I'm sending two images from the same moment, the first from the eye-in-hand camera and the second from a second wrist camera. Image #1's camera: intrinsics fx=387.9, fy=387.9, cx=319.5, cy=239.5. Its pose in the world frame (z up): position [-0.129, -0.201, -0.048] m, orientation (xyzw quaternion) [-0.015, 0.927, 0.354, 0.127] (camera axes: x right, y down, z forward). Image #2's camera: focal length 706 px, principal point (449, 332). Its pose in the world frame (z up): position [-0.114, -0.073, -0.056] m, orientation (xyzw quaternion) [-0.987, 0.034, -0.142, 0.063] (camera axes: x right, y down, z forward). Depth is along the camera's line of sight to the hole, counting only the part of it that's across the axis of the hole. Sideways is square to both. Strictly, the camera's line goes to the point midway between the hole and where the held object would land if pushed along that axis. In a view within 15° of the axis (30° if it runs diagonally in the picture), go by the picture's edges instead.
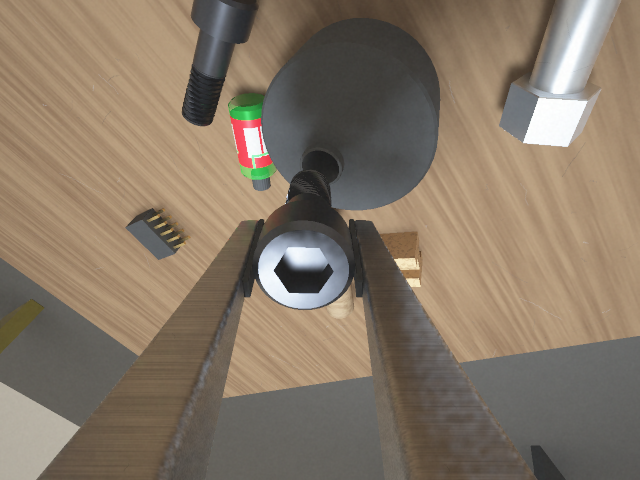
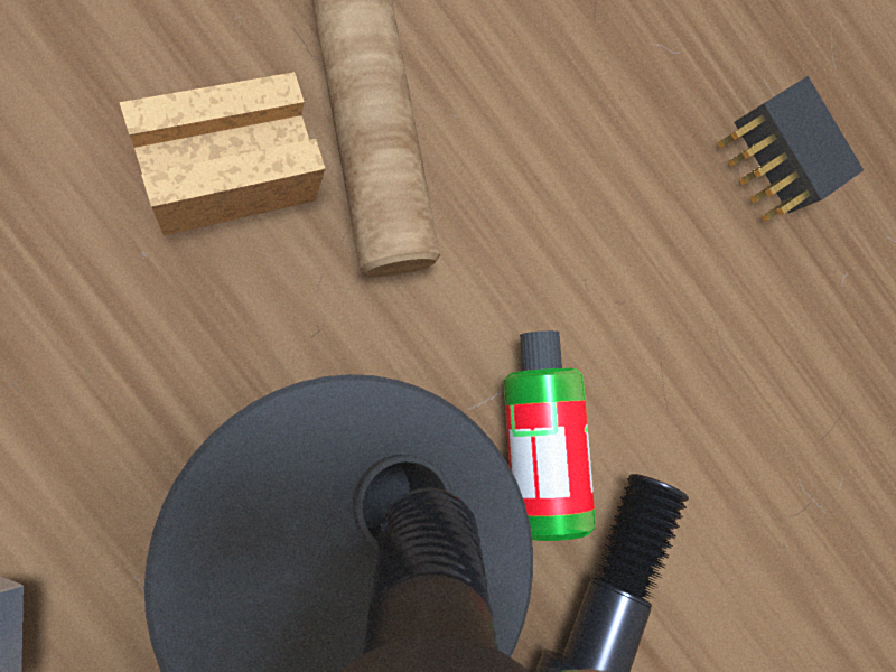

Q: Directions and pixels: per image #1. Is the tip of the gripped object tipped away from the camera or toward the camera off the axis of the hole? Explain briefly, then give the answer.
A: Tip at (309, 188)
50 mm back along its center line: (306, 231)
If it were straight, that would be at (275, 260)
The difference has a component of 32.5 px toward the camera
At about 1.83 px/mm, that's 32.5 / 1.83 = 17.8 mm
Its rear end leans asin(17.8 / 50) = 21° that way, so its tip points away from the camera
Answer: Away
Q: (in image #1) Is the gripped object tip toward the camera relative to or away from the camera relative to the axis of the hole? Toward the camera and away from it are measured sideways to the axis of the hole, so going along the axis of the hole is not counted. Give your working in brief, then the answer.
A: Image #1: tip at (309, 188), hole at (320, 167)
Image #2: tip at (428, 532), hole at (406, 506)
Let g be the gap along the axis, d the offset away from image #1's camera, and s the offset to the right in image #1
s ≈ -0.3 mm
In image #1 it looks 11.1 mm out along the axis: 0.57 g + 0.82 d = 11.1
In image #2 it looks 2.8 mm across the axis (down is positive): -1.0 d + 0.09 s = 2.8
Solving: g = 23.5 mm, d = -2.8 mm
Answer: Toward
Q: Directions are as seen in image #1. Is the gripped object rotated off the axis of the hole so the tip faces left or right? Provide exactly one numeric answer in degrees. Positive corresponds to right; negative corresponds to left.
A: -6
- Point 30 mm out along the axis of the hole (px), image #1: (304, 200)
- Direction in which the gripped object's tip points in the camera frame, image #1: [0.00, -0.43, 0.90]
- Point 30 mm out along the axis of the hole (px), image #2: (440, 521)
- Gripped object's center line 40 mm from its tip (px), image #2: (430, 654)
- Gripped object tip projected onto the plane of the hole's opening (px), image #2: (403, 518)
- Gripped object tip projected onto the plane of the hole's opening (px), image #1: (321, 163)
